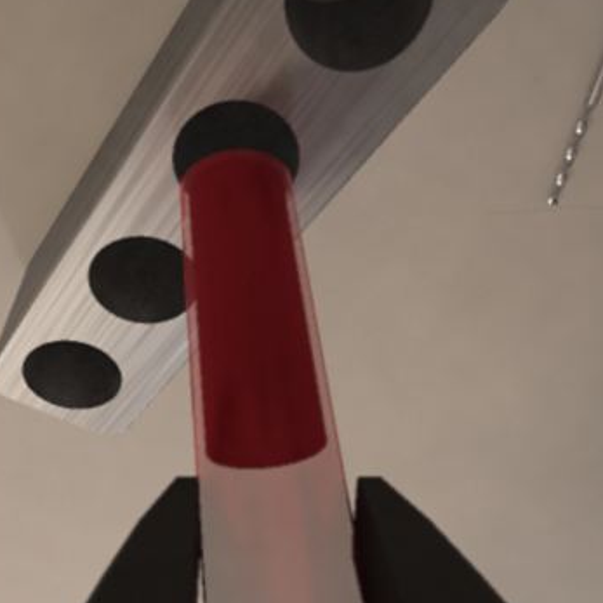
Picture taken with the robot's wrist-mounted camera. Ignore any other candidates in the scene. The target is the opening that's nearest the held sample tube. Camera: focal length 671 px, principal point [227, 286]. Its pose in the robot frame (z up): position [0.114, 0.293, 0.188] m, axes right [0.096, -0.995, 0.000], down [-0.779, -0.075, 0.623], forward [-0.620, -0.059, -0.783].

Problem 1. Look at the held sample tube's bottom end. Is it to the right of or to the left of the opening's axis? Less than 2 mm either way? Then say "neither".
neither
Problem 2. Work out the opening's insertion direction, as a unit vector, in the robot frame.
[0.00, 0.00, -1.00]
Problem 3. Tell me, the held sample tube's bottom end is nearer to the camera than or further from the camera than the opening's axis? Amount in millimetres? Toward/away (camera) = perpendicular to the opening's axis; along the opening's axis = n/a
further, 4.4 mm
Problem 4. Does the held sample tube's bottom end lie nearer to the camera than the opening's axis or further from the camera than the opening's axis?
further
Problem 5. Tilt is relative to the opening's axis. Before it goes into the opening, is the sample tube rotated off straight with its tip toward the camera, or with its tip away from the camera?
It's rotated with its tip toward the camera.
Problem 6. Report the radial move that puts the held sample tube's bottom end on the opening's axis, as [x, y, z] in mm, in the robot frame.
[4.4, 0.3, 0.0]
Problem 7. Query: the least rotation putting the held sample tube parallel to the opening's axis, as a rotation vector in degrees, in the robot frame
[-6, 17, 0]
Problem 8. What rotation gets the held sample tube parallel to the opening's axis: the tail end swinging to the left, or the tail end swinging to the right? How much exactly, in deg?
left, 4.3°
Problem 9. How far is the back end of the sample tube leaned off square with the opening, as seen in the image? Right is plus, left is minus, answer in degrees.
4.3°
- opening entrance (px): [236, 160]
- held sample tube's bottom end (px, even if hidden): [235, 186]
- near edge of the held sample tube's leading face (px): [235, 150]
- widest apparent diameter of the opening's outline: 128 px
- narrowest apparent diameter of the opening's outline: 114 px
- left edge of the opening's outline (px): [172, 162]
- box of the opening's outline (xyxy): [172, 99, 300, 214]
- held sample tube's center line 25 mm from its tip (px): [246, 277]
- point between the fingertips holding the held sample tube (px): [276, 513]
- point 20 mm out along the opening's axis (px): [237, 207]
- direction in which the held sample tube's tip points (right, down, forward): [-0.08, -0.83, 0.55]
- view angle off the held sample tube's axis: 48.3°
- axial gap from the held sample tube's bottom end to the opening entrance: 3.8 mm
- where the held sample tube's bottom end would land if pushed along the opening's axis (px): [235, 178]
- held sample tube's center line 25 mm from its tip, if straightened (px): [236, 250]
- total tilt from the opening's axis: 18.6°
